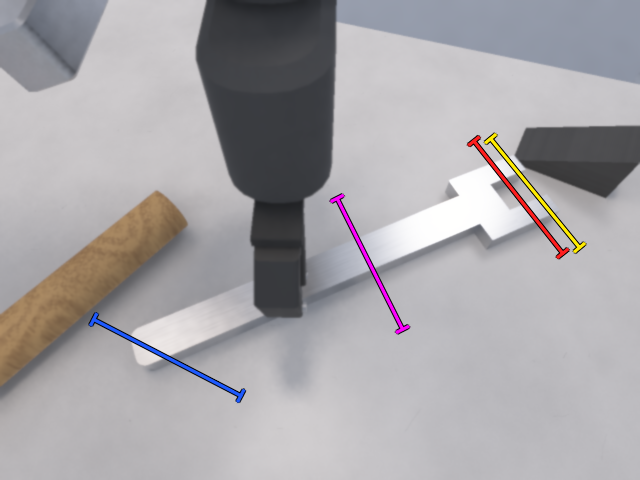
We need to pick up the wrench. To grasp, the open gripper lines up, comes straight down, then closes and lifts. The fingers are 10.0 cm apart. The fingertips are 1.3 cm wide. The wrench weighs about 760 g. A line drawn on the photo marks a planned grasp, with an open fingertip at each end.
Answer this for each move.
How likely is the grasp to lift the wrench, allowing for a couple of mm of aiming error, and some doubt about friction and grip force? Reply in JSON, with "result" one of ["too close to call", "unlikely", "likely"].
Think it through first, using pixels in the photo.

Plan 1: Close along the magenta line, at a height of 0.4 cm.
Open fingertips: (337, 198) and (402, 329)
Way in: clear.
The fingers overlap it by 1.0 cm from their tips.
Width at the pads: 2.2 cm
Once gripped, the pads press on it head-on.
Weight: about 760 g
Center of mass: (371, 254), 0.3 cm horizontally from the middle of where it's gripped
The pads can hold that.
Answer: {"result": "likely"}
